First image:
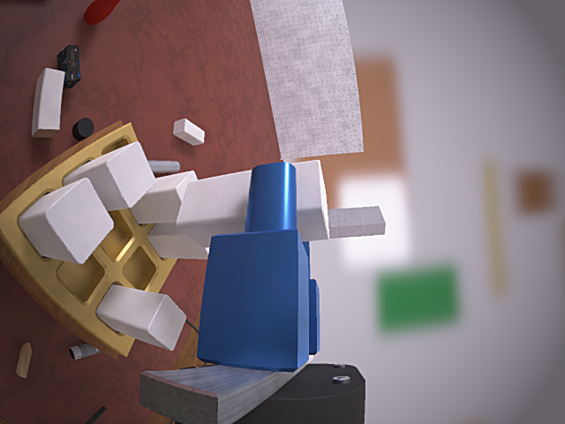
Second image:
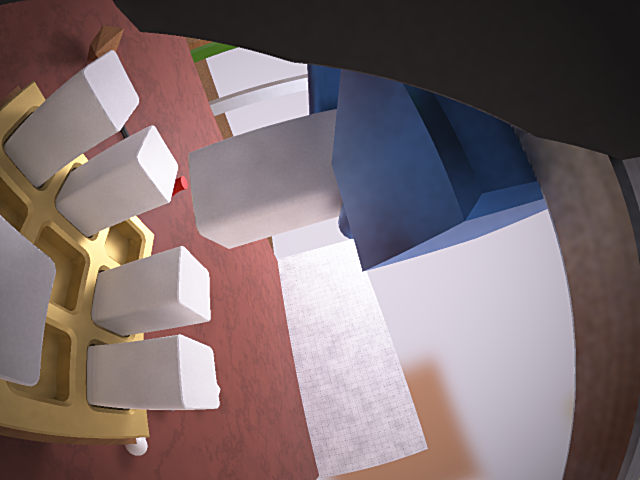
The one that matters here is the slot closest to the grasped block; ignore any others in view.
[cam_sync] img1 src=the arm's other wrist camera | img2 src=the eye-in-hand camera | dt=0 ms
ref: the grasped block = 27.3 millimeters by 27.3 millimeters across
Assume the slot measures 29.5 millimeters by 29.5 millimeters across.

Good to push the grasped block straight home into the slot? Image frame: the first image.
No. Twist the grasped block 23 deg clockwise, as seen from its rear end. Move the grasped block 7.8 mm toward the bottom of the picture and 1.4 mm away from the viewer. Then guide it straight in.
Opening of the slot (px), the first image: [115, 233]
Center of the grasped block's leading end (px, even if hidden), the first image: [195, 215]
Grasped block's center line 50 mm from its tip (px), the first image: [288, 204]
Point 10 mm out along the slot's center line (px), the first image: [122, 232]
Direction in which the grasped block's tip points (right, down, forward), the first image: [-0.97, 0.10, 0.24]
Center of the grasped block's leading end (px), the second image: [208, 204]
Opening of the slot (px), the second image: [60, 267]
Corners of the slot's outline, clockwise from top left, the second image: [47, 221], [89, 256], [77, 313], [25, 282]
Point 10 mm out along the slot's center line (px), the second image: [71, 262]
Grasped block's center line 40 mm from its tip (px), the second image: [326, 168]
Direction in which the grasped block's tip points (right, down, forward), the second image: [-0.96, 0.28, -0.05]
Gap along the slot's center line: 77.4 mm
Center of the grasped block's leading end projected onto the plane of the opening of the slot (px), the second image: [69, 258]
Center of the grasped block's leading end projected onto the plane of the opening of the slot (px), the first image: [113, 222]
